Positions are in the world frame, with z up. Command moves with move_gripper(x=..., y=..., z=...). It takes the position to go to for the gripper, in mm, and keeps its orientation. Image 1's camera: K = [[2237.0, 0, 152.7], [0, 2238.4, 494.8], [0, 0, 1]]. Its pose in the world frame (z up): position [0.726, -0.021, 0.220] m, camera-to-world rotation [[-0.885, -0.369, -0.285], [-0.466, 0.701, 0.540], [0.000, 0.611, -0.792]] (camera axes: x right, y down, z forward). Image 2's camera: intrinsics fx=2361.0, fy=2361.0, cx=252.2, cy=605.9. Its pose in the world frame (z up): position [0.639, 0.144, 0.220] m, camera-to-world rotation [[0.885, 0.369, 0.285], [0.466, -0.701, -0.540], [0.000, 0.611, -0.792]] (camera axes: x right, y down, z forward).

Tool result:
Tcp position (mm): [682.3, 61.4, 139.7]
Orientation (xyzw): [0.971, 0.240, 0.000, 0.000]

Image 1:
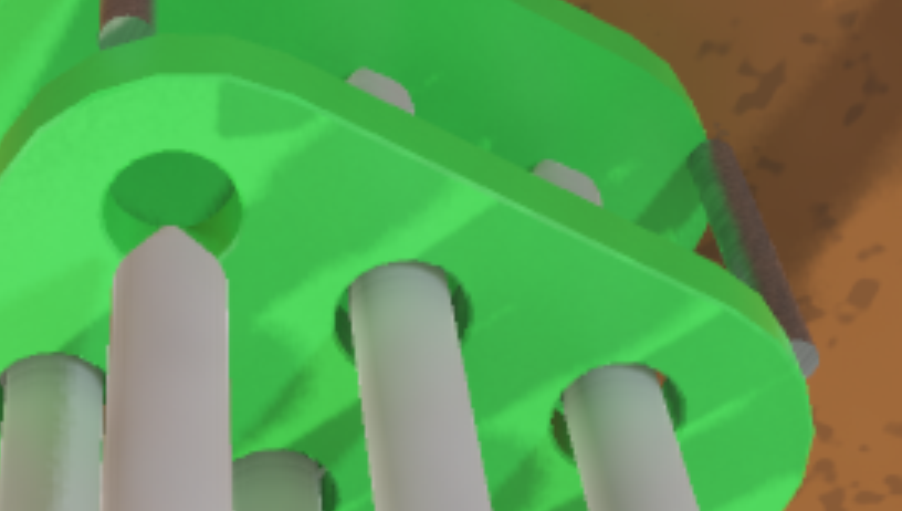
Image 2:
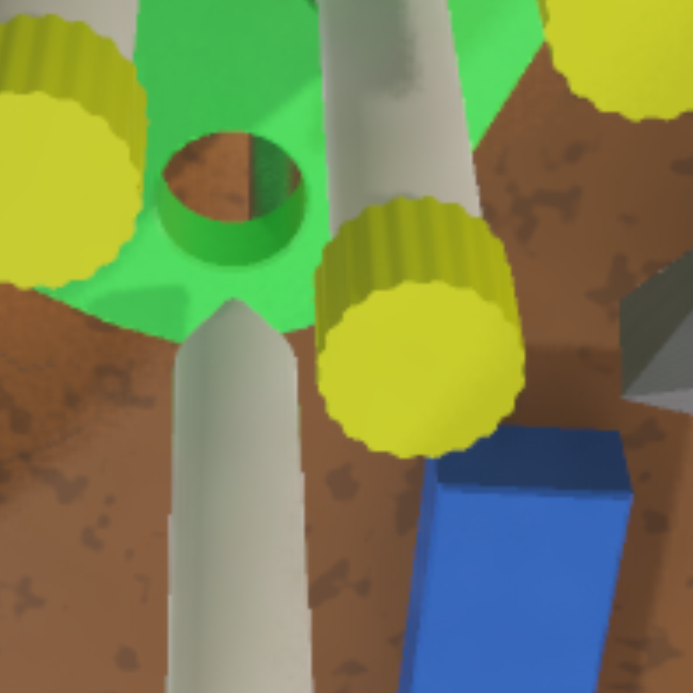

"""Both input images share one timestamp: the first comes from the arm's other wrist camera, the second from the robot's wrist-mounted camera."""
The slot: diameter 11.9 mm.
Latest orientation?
[0.971, 0.240, 0.000, 0.000]
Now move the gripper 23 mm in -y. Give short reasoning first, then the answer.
Now at [682.3, 61.4, 139.7]
Move by [0.0, -23.0, 0.0]
x: 682.3 + 0.0 = 682.3
y: 61.4 - 23.0 = 38.4
z: 139.7 + 0.0 = 139.7
So: move_gripper(x=682.3, y=38.4, z=139.7)
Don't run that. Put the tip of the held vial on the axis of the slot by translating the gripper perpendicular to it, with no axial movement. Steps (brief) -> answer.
Now at [682.3, 61.4, 139.7]
Move by [-2.0, 3.3, 0.0]
x: 682.3 - 2.0 = 680.3
y: 61.4 + 3.3 = 64.7
z: 139.7 + 0.0 = 139.7
So: move_gripper(x=680.3, y=64.7, z=139.7)
